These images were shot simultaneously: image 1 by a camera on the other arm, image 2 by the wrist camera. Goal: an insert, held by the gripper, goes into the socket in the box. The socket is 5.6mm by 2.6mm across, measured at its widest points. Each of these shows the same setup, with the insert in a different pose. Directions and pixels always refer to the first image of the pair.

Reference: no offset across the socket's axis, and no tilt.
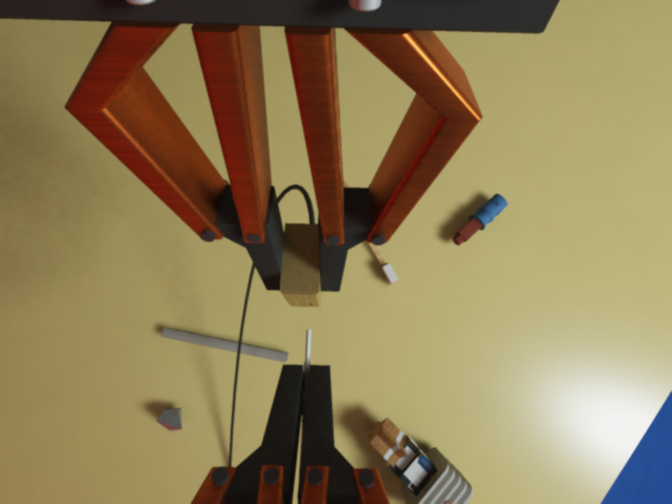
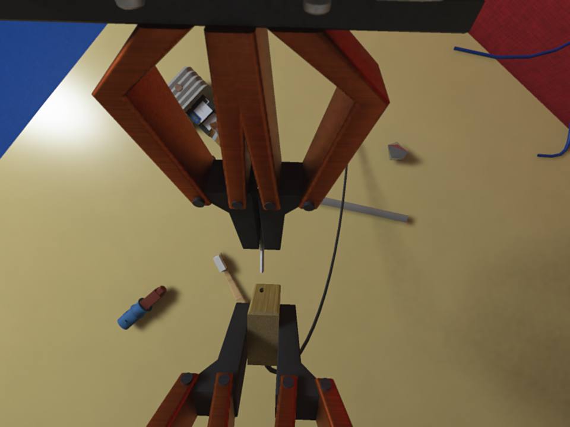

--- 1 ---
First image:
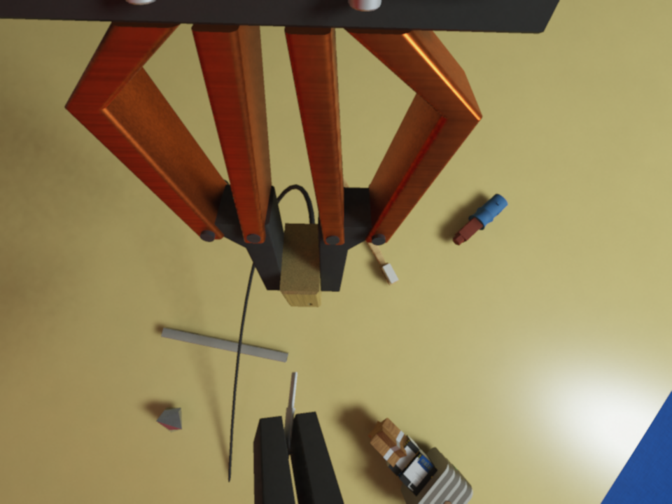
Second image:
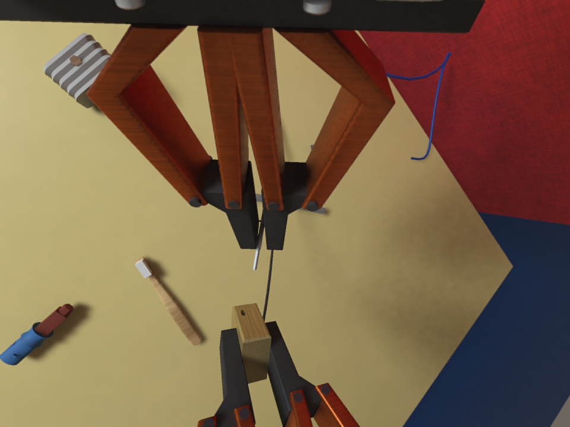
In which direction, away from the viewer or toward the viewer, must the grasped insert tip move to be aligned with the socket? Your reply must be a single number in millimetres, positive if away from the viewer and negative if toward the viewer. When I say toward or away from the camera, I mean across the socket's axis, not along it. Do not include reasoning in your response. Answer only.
-1
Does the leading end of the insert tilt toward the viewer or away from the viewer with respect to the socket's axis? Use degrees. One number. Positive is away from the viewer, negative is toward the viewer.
+6.2
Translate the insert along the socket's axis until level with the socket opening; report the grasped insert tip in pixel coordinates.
(298, 304)
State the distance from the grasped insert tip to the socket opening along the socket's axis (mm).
30 mm

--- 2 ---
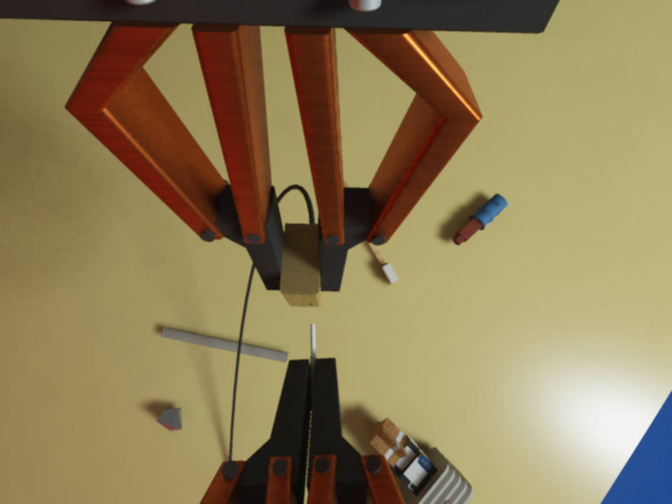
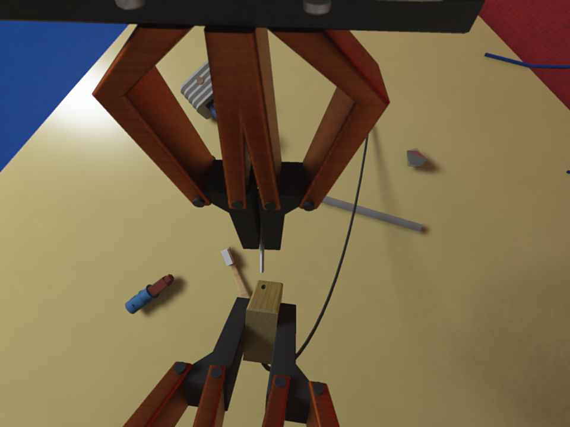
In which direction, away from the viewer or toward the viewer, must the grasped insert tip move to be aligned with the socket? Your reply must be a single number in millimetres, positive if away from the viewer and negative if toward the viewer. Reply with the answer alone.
0
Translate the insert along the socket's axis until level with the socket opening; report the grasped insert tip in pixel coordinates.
(313, 304)
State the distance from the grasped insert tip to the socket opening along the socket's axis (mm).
9 mm

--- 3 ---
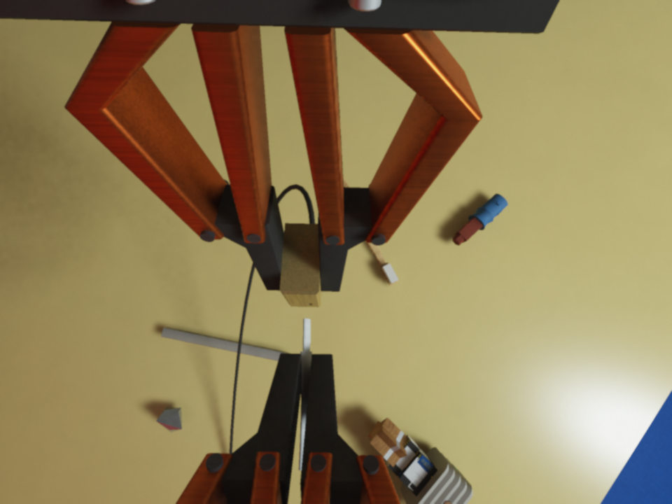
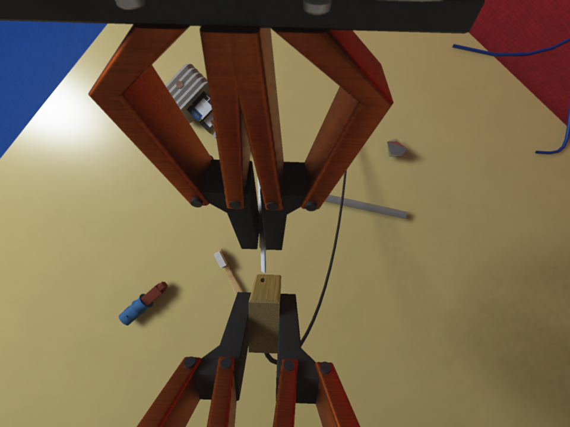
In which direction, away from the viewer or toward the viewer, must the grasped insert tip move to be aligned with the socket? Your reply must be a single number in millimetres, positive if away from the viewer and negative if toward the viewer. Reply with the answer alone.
+4
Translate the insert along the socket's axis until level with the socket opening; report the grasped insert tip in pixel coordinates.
(307, 302)
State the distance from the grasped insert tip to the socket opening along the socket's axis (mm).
7 mm

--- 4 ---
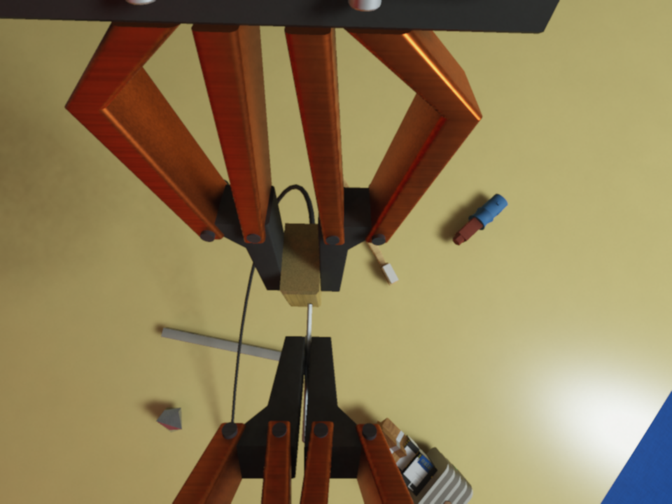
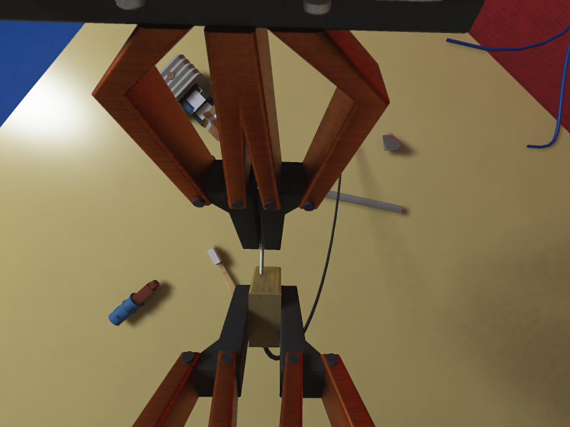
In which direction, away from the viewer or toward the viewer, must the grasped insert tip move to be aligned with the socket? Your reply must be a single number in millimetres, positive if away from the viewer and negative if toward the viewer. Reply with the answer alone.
+2
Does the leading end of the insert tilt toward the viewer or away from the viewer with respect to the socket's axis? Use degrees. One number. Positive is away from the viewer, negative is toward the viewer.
-8.7
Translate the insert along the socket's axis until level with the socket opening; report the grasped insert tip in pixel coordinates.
(309, 303)
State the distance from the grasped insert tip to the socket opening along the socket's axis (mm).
1 mm

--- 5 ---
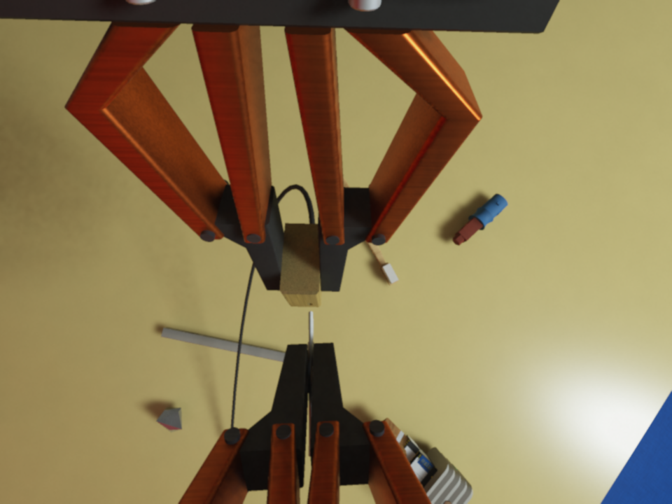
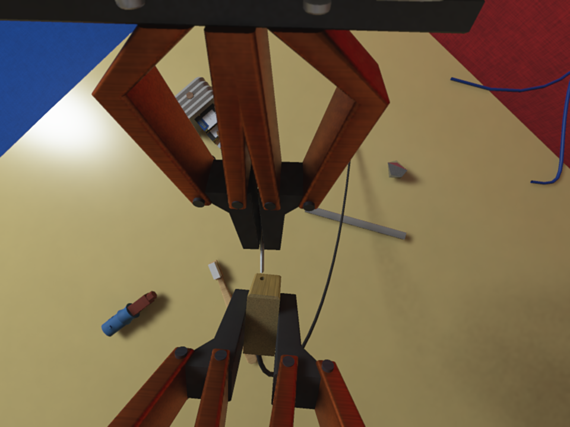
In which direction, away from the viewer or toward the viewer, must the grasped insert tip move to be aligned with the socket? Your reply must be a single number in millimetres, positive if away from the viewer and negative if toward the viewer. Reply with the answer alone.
-1
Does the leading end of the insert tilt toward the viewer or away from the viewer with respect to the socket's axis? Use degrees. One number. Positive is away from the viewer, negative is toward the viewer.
+6.0
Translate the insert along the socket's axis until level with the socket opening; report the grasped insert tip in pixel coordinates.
(311, 304)
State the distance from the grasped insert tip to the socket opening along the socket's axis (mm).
4 mm
